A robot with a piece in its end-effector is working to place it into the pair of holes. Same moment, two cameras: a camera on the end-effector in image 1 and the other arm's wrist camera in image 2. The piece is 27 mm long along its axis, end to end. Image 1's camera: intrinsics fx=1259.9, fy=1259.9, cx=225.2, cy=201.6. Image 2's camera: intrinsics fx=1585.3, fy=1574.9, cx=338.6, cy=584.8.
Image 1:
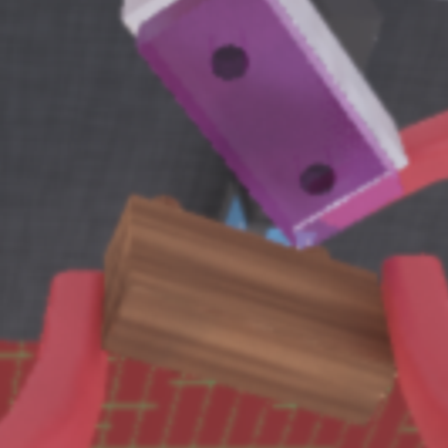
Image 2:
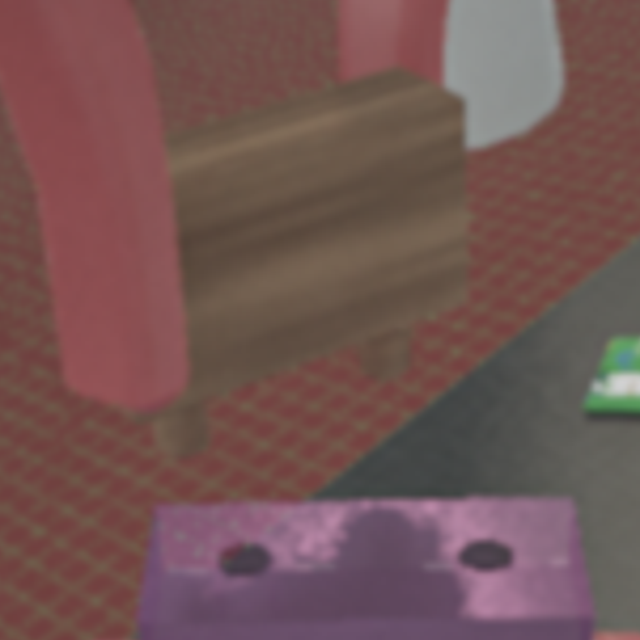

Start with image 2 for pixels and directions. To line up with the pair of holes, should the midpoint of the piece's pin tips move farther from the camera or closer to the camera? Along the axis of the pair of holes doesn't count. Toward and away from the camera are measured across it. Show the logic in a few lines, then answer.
Image 2: leading end at (288, 407), pair of holes at (364, 557)
Image 1: leading end at (238, 234), pair of holes at (274, 122)
Let g be the gap along the axis, d the offset away from image 2's camera, and s the offset to the right in image 2
s ≈ -6.7 mm
In image 2 it looks 14.3 mm out along the axis: 0.8 g + 0.6 d + 0.02 s = 14.3
In image 1 it looks -7.3 mm across the axis (right is positive): -0.89 d - 0.45 s = -7.3
Solving: g = 9.4 mm, d = 11.6 mm
Final answer: Closer
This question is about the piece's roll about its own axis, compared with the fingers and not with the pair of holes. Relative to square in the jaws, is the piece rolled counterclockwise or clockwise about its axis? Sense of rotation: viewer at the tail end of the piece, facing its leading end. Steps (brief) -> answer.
Across its leading end, its midline runs from (161, 456) to (406, 362)
Square in the fingers, that would run from (204, 480) to (362, 343)
So it's rolled about 26° clockwise
Final answer: Clockwise
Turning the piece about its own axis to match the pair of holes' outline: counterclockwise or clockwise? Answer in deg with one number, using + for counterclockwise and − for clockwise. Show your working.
Across its leading end, its midline runs from (161, 456) to (406, 362)
Matched to the pair of holes, that would run from (145, 415) to (431, 400)
So it's rolled about 33° counterclockwise
Final answer: -33
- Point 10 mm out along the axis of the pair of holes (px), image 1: (280, 156)
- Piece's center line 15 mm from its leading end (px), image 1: (246, 298)
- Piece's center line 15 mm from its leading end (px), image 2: (274, 263)
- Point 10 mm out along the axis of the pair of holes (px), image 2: (363, 467)
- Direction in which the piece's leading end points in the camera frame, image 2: [0.06, 0.78, 0.62]
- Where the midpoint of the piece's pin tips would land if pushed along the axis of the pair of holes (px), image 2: (292, 489)
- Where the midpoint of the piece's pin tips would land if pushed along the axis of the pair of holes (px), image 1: (235, 200)
